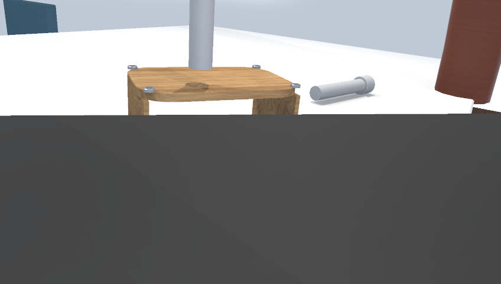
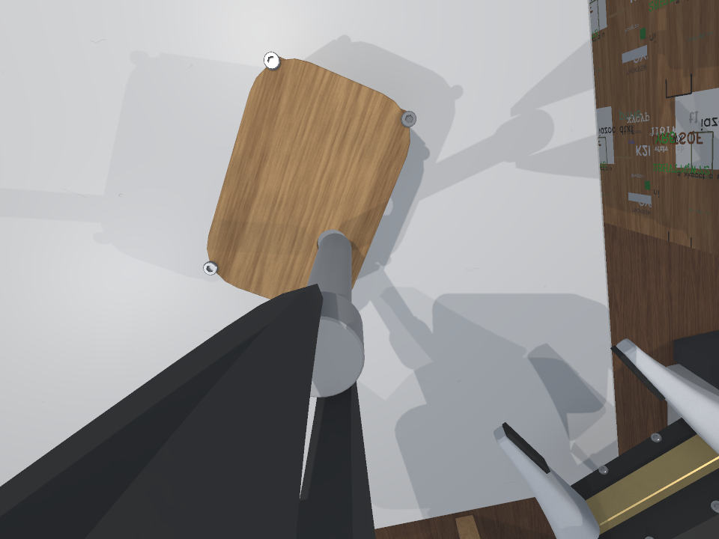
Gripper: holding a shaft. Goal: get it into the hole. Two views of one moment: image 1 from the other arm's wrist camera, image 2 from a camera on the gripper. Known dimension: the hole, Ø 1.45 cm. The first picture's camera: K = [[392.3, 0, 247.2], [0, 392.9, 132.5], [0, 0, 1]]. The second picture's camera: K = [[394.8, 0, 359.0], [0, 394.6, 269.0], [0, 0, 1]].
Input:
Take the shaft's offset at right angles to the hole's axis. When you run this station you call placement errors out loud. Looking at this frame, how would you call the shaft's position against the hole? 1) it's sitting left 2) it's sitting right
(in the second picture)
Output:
2

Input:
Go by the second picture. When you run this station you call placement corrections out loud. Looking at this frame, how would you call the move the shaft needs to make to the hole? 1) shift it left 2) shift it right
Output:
1

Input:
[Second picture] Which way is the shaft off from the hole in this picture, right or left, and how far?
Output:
Right, 1.9 mm
